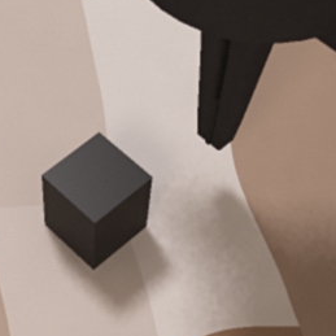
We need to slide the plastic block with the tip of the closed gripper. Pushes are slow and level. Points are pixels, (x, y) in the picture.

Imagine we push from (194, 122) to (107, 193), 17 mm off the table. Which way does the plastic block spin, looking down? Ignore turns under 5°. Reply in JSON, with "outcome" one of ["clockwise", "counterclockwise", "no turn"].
{"outcome": "no turn"}
